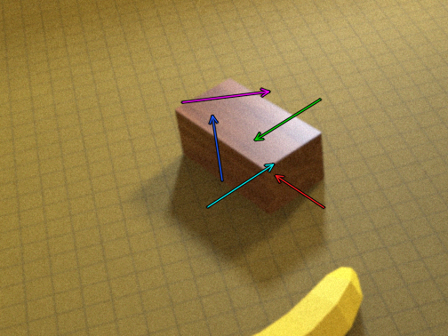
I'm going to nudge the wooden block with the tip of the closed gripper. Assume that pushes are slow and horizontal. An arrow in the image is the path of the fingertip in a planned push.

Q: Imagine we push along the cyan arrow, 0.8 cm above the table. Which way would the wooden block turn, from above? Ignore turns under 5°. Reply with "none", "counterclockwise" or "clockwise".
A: counterclockwise
